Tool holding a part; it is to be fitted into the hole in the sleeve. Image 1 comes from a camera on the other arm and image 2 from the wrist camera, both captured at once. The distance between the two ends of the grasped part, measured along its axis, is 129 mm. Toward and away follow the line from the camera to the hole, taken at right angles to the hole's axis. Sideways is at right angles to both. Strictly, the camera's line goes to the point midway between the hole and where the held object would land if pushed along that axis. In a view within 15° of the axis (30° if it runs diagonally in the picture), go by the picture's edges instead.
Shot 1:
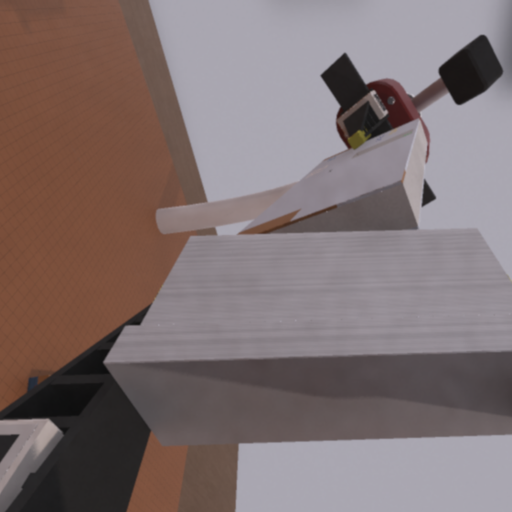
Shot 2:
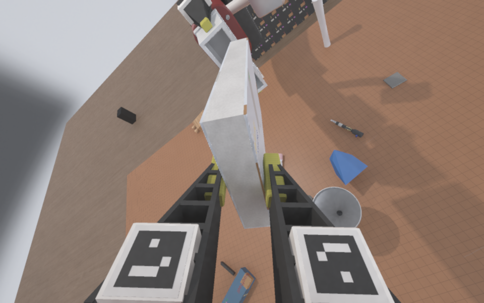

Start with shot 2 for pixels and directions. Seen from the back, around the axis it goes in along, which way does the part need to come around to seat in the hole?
Counterclockwise
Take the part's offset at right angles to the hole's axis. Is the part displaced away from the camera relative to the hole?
Yes
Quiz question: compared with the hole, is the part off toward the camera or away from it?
Away from it
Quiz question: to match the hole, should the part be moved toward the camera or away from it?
Toward it
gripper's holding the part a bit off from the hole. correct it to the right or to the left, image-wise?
to the left
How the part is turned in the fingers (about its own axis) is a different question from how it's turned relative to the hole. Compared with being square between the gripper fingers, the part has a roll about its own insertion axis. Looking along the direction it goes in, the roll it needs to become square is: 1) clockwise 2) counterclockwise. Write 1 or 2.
1
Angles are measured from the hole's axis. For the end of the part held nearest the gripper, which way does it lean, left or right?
left
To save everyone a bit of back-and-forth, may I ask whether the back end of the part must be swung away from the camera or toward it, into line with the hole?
Away
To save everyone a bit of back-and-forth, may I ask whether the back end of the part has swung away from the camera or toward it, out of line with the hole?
Toward
